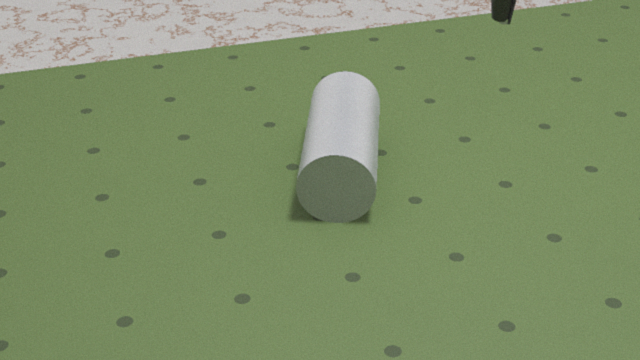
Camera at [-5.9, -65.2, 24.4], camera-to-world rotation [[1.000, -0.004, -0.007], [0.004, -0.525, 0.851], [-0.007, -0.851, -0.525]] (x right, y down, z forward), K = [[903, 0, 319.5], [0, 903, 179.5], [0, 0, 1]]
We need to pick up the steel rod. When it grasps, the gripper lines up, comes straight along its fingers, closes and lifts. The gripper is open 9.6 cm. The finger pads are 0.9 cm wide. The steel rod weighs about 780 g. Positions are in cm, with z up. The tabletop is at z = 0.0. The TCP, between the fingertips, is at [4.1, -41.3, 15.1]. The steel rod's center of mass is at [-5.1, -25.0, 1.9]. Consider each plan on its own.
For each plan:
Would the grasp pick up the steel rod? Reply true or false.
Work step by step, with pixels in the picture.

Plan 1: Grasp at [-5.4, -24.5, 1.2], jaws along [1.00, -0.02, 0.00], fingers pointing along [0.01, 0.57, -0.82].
Open fingertips: [243, 148] and [428, 148]
Their height above the table: 1.2 cm
Way in: clear.
The fingers overlap it by 3.4 cm from their tips.
Width at the pads: 3.7 cm
Once gripped, the pads press on it head-on.
Weight: about 780 g
Center of mass: [341, 142]
The pads can hold that.
Answer: true

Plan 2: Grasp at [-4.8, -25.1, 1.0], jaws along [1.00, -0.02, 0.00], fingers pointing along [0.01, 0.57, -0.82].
Open fingertips: [254, 157] and [441, 158]
Their height above the table: 1.0 cm
Way in: clear.
The fingers overlap it by 3.6 cm from their tips.
Width at the pads: 3.7 cm
Once gripped, the pads press on it head-on.
Weight: about 780 g
Center of mass: [341, 142]
The pads can hold that.
Answer: true

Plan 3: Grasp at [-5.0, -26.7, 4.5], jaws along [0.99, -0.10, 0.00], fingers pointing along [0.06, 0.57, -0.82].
Open fingertips: [245, 107] and [445, 115]
Their height above the table: 4.5 cm
Way in: clear.
Between the pads: nothing. They close 0.6 cm short of it.
Answer: false

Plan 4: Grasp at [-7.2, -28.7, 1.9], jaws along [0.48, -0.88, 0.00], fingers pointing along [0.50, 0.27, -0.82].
Open fingertips: [256, 137] and [349, 231]
Their height above the table: 1.9 cm
Way in: clear.
The fingers overlap it by 0.9 cm from their tips.
They meet a corner or a slope.
That's too steep for friction to hold.
Answer: false

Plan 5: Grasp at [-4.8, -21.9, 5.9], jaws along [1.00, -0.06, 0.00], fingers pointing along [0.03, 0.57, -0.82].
Open fingertips: [254, 42] and [440, 45]
Their height above the table: 5.9 cm
Way in: clear.
Between the pads: nothing. They close 2.3 cm short of it.
Answer: false

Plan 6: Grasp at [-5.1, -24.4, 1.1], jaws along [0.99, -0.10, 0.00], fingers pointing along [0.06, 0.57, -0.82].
Open fingertips: [251, 146] and [435, 154]
Their height above the table: 1.1 cm
Way in: clear.
The fingers overlap it by 3.6 cm from their tips.
Width at the pads: 3.7 cm
Once gripped, the pads press on it head-on.
Weight: about 780 g
Center of mass: [341, 142]
The pads can hold that.
Answer: true

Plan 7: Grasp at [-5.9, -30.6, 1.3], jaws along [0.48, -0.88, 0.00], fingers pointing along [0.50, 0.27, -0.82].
Open fingertips: [279, 166] and [380, 269]
Their height above the table: 1.3 cm
Way in: clear.
The fingers overlap it by 1.4 cm from their tips.
They only catch its edge, so the first finger pushes it aside.
Answer: false

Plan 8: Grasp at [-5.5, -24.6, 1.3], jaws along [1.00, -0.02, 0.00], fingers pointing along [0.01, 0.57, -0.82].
Open fingertips: [240, 148] and [426, 149]
Their height above the table: 1.3 cm
Way in: clear.
The fingers overlap it by 3.4 cm from their tips.
Width at the pads: 3.7 cm
Once gripped, the pads press on it head-on.
Weight: about 780 g
Center of mass: [341, 142]
The pads can hold that.
Answer: true
